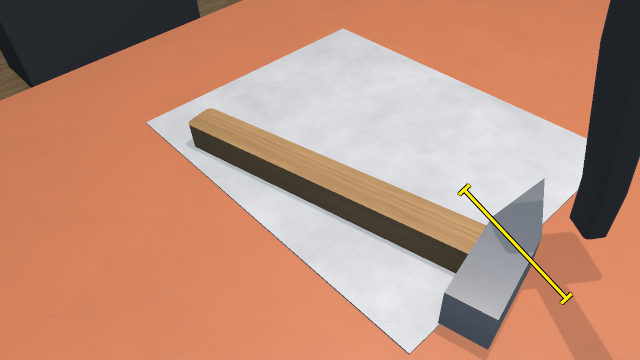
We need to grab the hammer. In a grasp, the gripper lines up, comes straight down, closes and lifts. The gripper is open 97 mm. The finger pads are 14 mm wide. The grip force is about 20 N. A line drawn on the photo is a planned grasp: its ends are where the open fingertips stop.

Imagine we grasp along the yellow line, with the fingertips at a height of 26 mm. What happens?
It swings in the fingers, since they grip too far from its center of mass.
